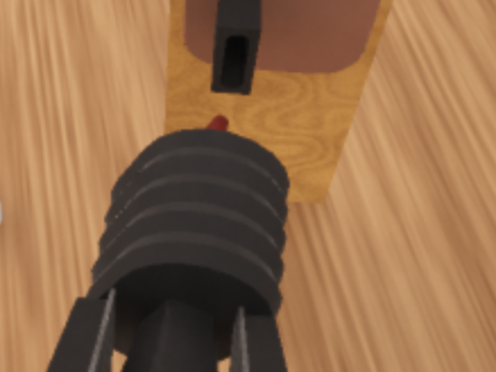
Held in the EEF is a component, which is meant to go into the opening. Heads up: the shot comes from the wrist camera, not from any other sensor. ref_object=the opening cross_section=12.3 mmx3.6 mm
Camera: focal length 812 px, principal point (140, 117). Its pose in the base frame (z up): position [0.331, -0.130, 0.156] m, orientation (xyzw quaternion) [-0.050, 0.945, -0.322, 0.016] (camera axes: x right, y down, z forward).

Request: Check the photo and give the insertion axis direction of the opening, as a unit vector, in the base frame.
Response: [0.00, -1.00, 0.00]
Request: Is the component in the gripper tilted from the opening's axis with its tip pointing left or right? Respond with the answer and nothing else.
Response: right
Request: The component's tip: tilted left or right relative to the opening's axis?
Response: right
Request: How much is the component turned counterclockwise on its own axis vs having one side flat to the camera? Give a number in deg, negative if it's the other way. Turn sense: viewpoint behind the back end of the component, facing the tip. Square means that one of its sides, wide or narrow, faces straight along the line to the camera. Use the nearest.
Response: -24.0
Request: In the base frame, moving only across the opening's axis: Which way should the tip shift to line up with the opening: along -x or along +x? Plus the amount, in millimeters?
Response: -x, 3.5 mm
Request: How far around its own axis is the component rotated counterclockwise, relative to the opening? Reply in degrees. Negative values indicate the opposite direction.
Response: -25.9
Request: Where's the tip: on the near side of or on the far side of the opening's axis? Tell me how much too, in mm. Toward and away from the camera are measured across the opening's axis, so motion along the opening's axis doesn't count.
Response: far side, 3.9 mm
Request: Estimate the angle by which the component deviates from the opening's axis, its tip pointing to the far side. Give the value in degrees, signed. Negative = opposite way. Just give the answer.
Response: 5.2
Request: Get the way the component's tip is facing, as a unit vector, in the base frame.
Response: [-0.07, -0.99, -0.09]
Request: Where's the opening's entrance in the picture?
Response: (234, 62)
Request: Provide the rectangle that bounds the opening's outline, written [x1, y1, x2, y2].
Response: [220, 35, 249, 88]
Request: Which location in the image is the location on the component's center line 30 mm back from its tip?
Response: (177, 312)
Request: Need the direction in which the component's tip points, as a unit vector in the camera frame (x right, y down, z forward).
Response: [0.18, -0.72, 0.67]
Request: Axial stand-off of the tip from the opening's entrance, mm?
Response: 11.3 mm
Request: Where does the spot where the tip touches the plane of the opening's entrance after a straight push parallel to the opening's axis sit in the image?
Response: (210, 77)
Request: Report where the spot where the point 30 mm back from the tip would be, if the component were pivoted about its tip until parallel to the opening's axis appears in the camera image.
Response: (193, 324)
